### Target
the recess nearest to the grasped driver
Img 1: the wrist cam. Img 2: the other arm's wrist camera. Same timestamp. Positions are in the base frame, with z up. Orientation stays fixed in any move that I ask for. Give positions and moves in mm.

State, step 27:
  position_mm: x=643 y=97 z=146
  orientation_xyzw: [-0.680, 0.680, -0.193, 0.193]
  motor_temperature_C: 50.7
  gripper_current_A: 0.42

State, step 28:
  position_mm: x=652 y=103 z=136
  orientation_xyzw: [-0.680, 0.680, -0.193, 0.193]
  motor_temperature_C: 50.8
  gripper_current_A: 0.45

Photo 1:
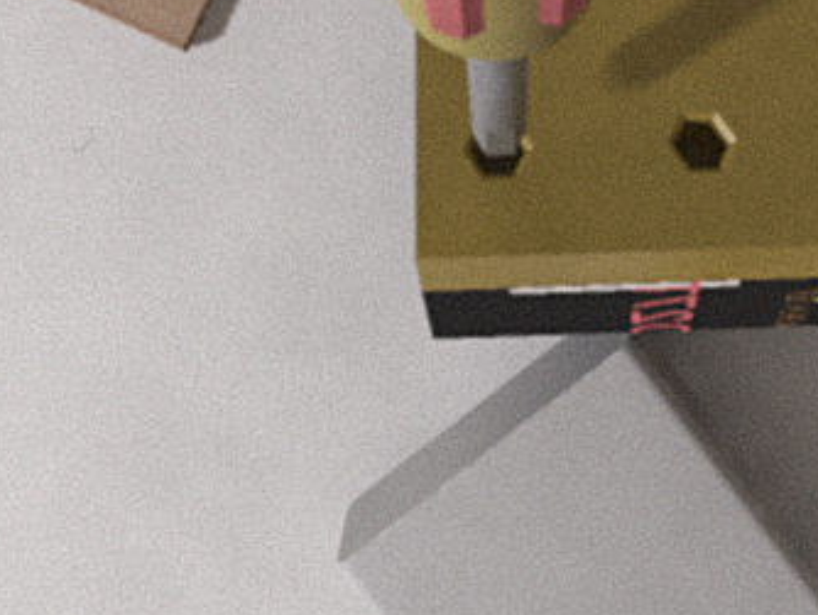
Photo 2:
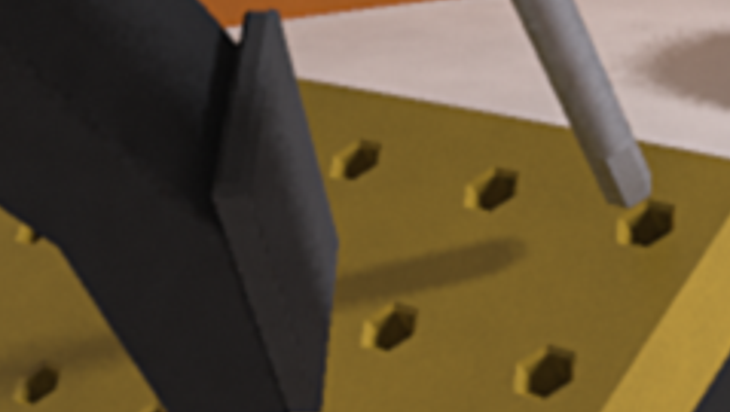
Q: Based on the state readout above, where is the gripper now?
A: x=652 y=103 z=136

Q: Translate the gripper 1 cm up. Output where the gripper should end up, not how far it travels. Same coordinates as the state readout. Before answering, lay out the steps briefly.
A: Now at x=652 y=103 z=136
Move by x=0 y=0 z=10
x: 652 + 0 = 652
y: 103 + 0 = 103
z: 136 + 10 = 146
Final answer: x=652 y=103 z=146

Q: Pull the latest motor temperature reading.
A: 50.8 C
